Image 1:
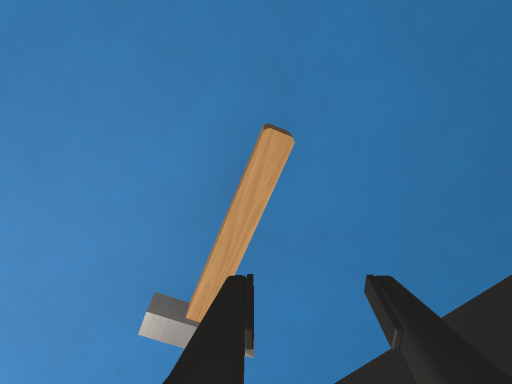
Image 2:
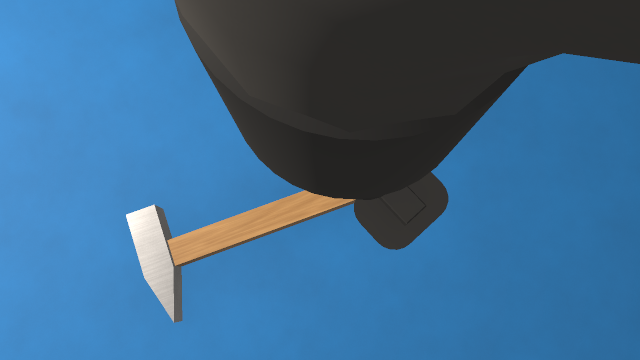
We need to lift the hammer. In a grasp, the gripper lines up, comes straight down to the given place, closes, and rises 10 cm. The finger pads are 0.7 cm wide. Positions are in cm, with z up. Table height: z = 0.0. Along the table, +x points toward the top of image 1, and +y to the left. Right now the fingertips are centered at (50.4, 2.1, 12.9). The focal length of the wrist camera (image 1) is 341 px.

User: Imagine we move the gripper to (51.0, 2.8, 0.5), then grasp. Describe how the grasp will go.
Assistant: It swings in the fingers, since they grip too far from its center of mass.

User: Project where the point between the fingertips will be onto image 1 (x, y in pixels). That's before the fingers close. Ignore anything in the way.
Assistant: (270, 161)

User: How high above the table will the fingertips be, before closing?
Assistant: 0.5 cm
